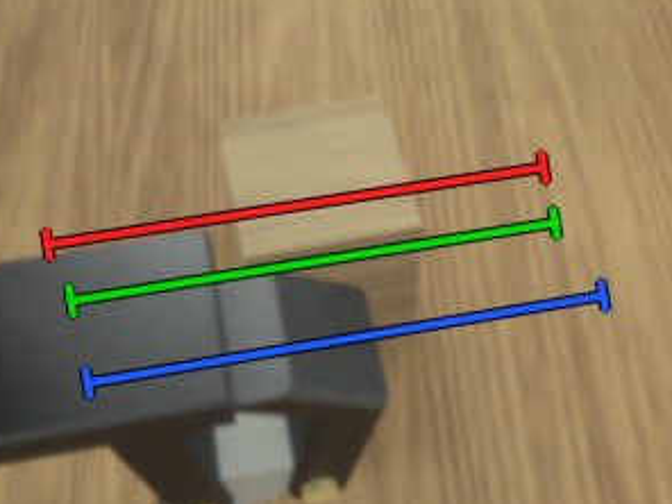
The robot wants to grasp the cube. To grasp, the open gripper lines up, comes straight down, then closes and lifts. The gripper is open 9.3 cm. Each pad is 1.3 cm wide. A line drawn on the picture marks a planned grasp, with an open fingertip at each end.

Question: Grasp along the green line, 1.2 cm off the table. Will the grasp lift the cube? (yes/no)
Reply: yes
